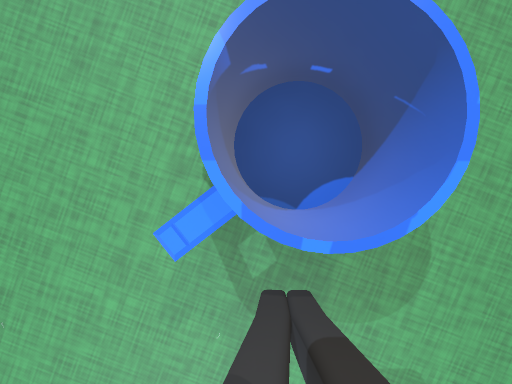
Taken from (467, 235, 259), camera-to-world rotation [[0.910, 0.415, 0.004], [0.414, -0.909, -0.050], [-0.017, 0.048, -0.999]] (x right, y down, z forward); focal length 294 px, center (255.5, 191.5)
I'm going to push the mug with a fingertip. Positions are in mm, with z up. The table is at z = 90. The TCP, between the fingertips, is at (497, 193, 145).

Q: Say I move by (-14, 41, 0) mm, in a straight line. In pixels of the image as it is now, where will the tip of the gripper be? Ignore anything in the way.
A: (296, 197)

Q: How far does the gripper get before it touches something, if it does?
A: About 23 mm

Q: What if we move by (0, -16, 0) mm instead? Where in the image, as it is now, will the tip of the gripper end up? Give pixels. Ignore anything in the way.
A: (269, 342)

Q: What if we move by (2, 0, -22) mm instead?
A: (285, 287)

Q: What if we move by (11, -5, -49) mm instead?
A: (292, 285)
